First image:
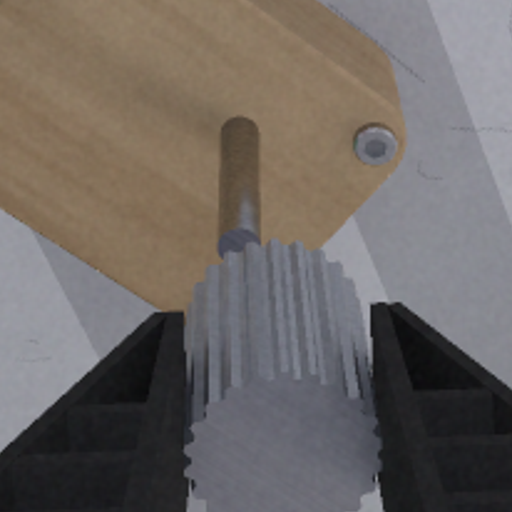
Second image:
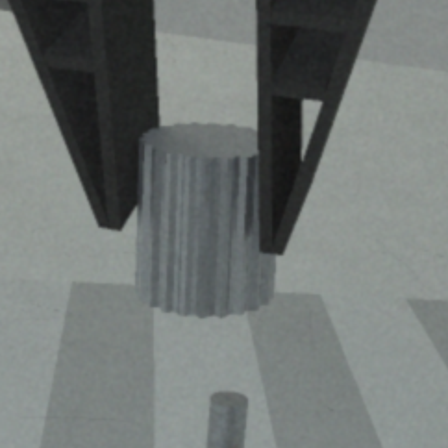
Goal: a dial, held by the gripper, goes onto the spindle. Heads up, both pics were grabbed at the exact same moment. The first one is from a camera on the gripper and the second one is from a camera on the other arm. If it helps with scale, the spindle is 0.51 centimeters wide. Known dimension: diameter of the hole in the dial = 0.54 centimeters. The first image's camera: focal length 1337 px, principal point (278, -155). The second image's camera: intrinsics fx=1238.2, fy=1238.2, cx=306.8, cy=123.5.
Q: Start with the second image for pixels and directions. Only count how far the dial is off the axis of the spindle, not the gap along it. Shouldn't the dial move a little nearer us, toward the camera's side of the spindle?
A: No

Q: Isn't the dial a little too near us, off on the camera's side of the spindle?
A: Yes

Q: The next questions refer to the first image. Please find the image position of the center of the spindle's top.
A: (239, 247)

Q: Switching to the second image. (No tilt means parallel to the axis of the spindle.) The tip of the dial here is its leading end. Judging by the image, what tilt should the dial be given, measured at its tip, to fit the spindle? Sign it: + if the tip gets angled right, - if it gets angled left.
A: -2°

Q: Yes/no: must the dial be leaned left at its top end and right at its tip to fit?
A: no

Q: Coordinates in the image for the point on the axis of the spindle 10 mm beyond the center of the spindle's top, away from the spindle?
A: (235, 328)

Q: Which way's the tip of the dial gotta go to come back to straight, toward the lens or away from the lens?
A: Toward

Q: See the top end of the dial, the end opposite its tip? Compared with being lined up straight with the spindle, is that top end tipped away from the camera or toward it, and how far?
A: Toward the camera, 3 degrees.

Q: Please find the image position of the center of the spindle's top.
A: (229, 398)

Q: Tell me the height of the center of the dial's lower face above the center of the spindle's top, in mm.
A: 15 mm

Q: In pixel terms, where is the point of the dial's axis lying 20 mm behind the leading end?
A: (211, 142)

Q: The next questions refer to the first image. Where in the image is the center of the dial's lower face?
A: (274, 314)

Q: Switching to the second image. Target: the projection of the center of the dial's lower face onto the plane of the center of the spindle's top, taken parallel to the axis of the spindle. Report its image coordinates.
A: (195, 402)

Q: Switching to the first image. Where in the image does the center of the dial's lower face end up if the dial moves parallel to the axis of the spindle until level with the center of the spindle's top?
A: (271, 223)

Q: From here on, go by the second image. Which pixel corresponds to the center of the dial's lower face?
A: (205, 291)

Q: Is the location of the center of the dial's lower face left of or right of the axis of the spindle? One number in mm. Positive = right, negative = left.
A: -4

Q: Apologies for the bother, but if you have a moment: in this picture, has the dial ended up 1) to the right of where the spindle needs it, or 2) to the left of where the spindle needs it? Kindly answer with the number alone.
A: 2

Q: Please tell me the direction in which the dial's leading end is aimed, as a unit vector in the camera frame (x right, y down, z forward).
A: [-0.06, 0.97, 0.23]

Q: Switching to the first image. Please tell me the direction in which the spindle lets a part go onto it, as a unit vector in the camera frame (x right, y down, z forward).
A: [-0.02, -0.34, 0.94]

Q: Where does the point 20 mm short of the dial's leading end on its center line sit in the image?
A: (284, 454)
